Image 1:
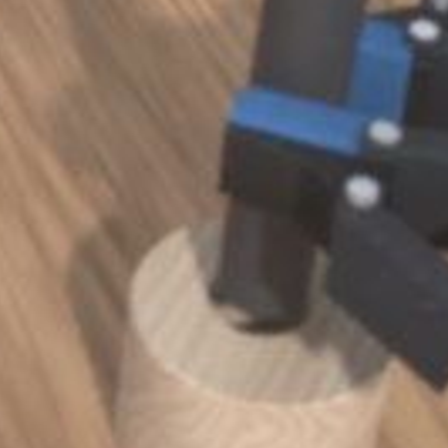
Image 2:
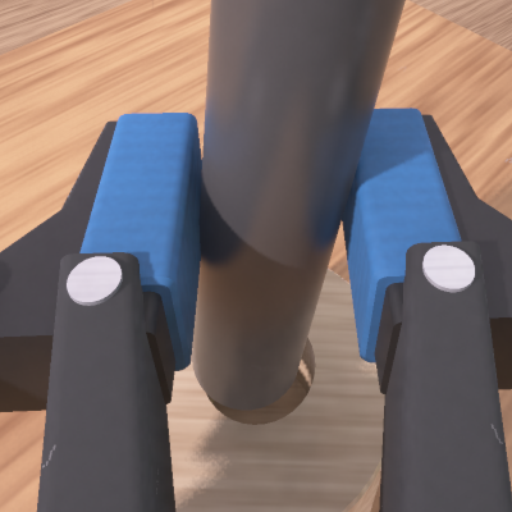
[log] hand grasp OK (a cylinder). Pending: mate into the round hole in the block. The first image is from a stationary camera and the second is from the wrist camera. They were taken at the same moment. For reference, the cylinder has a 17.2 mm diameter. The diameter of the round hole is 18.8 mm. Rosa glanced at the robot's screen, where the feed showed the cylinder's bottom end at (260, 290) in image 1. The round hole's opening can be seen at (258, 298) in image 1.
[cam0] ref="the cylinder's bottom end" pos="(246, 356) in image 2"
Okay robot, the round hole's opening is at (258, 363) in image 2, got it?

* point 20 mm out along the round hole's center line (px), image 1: (273, 213)
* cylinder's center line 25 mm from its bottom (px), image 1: (282, 172)
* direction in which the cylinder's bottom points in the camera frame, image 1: [-0.12, 0.91, 0.39]
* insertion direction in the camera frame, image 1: [-0.08, 0.86, 0.50]
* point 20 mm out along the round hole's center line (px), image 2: (254, 298)
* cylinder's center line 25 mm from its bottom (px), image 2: (261, 266)
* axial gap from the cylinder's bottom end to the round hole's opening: 3.6 mm
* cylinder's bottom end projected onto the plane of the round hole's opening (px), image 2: (247, 366)
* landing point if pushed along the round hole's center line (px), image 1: (258, 305)
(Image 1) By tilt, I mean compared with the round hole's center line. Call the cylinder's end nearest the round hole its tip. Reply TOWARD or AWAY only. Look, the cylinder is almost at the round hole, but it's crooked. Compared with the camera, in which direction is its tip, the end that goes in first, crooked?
TOWARD
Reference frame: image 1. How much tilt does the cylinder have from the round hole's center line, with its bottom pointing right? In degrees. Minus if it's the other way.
-1
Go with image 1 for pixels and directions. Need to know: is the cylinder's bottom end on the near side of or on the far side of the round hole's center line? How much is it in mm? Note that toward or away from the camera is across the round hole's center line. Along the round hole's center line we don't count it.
1.9 mm to the near side
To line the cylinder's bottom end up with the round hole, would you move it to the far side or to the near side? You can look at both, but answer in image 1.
far side
